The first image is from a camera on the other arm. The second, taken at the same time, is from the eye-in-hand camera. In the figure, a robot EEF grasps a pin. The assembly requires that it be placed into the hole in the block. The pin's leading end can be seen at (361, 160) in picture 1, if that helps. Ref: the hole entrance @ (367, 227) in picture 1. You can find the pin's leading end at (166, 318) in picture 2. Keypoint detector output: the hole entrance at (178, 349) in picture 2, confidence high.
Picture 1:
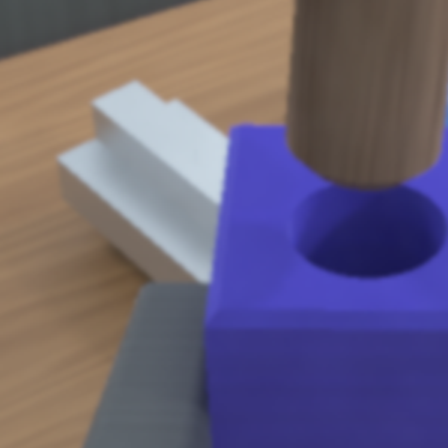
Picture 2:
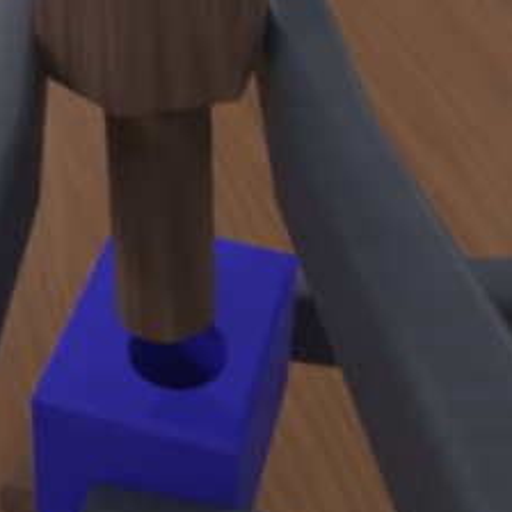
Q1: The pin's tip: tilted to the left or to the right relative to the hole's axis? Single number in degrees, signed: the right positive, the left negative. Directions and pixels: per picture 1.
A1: -5
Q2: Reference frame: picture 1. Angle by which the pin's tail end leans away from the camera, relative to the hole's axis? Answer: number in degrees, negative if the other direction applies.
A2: 4
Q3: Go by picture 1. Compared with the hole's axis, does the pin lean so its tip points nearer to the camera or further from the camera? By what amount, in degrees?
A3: nearer, 4°
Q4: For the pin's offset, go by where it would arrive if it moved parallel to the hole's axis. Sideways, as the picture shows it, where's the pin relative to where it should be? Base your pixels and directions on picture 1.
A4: Too far left
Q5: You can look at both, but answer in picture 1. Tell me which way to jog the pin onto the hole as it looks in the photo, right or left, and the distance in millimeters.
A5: Right, 0.6 millimeters
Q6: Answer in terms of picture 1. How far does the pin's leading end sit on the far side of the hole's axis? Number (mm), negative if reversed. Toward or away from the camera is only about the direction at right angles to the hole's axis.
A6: 1.6
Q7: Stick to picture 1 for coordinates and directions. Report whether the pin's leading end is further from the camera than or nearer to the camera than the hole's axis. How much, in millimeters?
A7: further, 1.6 mm
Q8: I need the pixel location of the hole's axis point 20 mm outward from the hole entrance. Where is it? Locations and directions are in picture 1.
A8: (369, 36)
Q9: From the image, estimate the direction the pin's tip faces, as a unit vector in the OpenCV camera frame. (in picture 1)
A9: [-0.10, 0.85, 0.52]
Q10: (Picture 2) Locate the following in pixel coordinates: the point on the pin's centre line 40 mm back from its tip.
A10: (156, 67)
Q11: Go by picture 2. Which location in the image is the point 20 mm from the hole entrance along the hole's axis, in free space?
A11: (181, 244)
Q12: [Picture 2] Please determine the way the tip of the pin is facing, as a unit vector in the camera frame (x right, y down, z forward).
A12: [0.05, 0.91, 0.41]
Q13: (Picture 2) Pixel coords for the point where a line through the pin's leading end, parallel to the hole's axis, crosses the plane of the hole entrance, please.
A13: (166, 350)
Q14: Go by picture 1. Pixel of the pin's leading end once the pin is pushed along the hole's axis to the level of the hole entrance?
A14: (360, 216)
